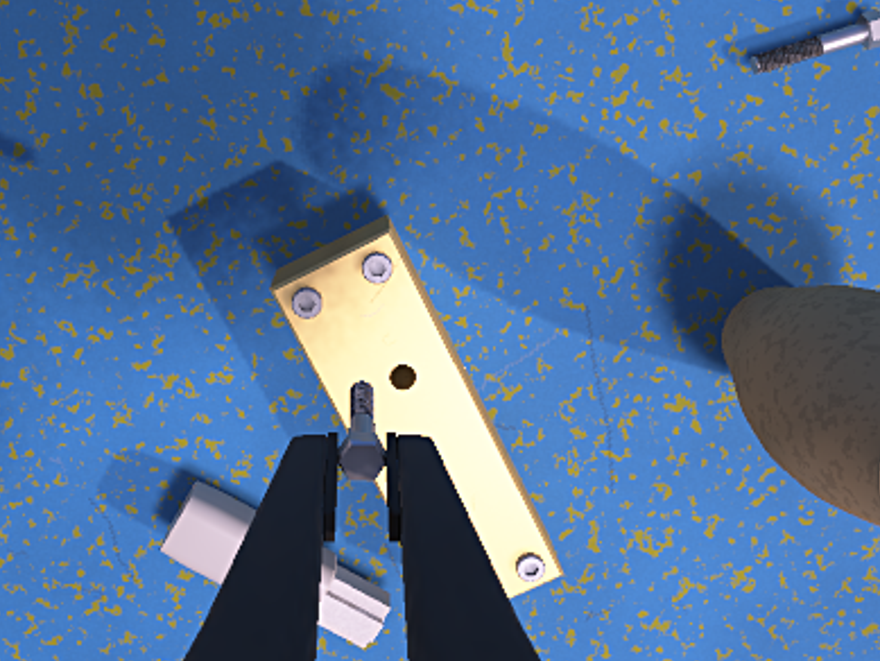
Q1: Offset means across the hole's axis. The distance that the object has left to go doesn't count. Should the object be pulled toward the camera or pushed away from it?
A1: pushed
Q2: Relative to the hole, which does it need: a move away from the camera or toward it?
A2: away
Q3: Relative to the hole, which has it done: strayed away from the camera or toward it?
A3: toward
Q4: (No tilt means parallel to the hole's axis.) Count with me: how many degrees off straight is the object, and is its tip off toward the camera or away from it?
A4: 5 degrees, toward the camera.
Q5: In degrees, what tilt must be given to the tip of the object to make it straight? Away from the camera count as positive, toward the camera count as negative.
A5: +5°
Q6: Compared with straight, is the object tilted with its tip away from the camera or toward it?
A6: It's tilted with its tip toward the camera.
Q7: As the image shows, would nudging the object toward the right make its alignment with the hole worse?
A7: No
